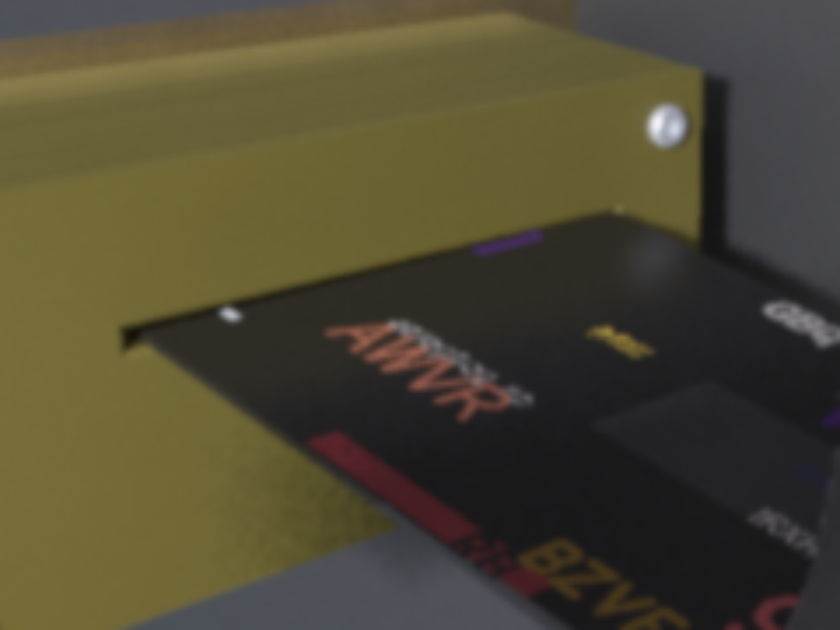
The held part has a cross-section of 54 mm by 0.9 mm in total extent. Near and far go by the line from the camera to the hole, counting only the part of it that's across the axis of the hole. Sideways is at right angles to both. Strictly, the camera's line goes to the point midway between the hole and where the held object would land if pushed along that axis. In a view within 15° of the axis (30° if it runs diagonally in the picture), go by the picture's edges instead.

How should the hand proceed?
Tilt the held part's back end 3.8° up in the image and 4.9° toward the camera, pivoting on its tip. Shift the held part 1 mm down in the image and 1 mm away from the camera. Then guide it straight in.
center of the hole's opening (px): [398, 274]
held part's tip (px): [403, 267]
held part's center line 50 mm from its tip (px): [766, 479]
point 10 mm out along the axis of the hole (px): [458, 302]
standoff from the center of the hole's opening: 2 mm
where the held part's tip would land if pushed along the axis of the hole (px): [391, 262]
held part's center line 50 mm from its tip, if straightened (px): [756, 429]
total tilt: 6.2°
